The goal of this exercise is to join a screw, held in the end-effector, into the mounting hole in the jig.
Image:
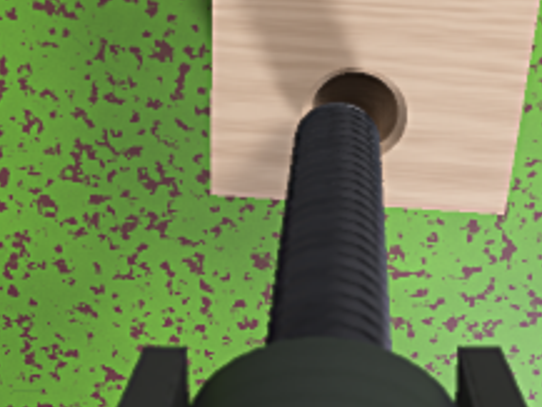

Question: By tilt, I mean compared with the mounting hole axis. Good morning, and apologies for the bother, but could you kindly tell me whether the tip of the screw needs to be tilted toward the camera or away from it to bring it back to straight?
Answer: Away
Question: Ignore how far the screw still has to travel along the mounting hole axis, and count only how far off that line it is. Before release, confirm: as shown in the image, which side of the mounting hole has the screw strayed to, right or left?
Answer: Left
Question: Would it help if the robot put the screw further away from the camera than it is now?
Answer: No
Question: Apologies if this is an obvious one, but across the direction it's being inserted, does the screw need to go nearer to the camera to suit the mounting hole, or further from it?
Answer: nearer
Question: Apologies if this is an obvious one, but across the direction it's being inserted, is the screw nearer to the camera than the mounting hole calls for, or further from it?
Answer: further
